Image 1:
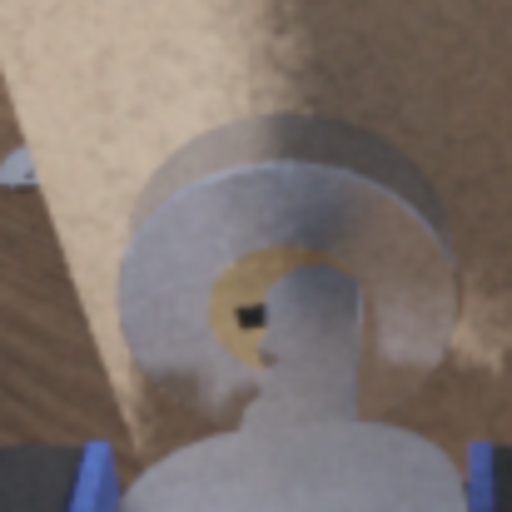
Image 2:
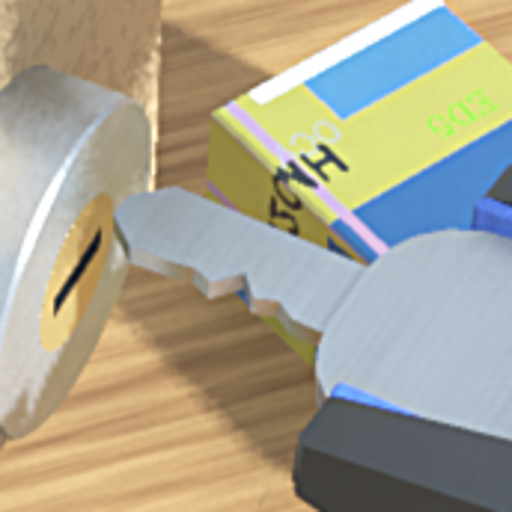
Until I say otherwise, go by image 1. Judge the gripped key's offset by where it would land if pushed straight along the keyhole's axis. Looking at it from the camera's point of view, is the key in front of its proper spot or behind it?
front
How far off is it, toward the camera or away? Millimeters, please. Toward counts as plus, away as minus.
+5.9 mm
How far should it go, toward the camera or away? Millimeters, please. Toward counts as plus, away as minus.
-5.9 mm
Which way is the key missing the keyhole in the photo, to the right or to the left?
It's missing it to the right.
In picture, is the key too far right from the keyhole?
Yes
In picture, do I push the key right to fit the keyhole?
No
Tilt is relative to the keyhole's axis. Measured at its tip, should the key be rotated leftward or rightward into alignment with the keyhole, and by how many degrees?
Leftward, 3°
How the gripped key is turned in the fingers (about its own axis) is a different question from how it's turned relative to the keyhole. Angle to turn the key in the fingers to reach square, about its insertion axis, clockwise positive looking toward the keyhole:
+7°
